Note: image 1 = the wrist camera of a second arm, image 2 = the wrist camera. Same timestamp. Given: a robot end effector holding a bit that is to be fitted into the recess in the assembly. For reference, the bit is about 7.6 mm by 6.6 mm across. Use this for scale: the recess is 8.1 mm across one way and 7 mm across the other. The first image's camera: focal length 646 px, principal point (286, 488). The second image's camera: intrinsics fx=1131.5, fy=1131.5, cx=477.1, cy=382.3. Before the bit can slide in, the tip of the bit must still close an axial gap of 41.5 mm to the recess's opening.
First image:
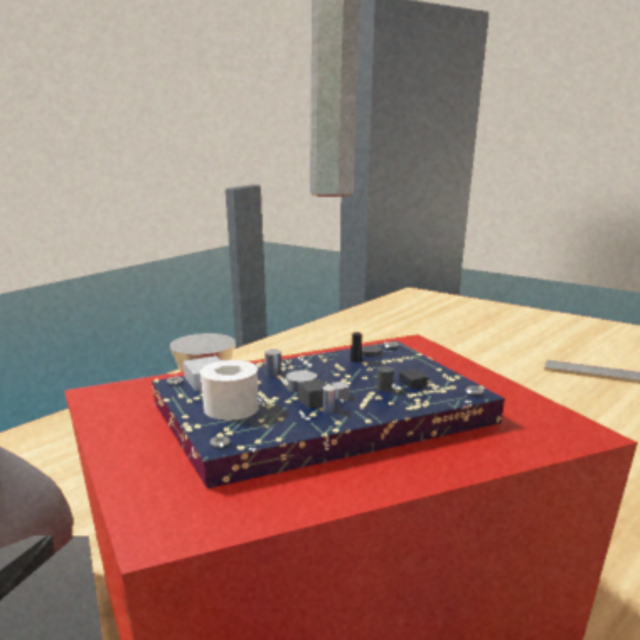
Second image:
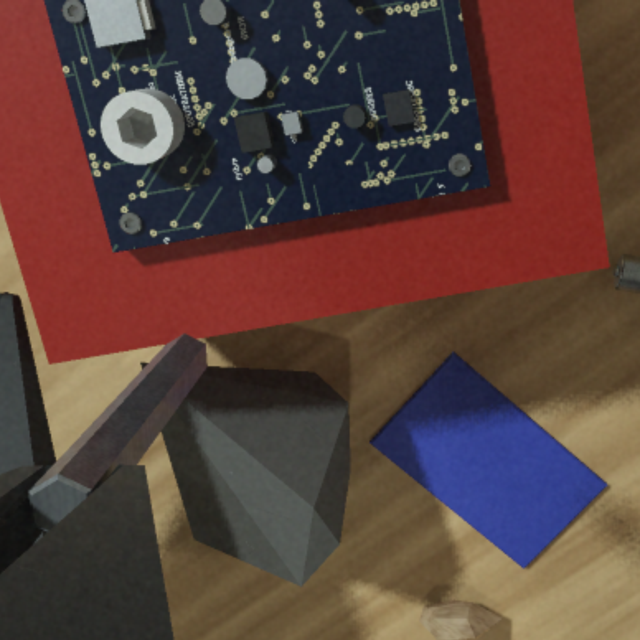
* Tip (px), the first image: (331, 196)
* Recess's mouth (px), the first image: (228, 370)
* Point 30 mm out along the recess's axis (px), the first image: (218, 240)
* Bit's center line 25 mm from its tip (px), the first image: (335, 18)
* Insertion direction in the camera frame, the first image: [0.03, 0.86, 0.51]
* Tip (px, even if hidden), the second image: (187, 354)
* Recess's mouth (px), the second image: (137, 128)
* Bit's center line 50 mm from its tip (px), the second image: (109, 449)
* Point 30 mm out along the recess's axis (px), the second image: (89, 144)
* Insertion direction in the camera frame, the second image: [-0.03, -0.30, 0.95]
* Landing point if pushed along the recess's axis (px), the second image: (232, 297)
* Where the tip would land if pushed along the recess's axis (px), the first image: (329, 416)
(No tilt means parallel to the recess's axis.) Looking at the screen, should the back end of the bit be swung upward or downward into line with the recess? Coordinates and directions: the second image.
downward
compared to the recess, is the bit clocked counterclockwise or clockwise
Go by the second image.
clockwise
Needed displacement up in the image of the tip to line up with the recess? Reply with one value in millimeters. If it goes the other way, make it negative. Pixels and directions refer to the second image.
33.4
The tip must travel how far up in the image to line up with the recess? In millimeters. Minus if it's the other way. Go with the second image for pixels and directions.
33.4
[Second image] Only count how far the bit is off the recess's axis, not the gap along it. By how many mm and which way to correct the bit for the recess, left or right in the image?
16.0 mm left
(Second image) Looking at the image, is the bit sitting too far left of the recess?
No
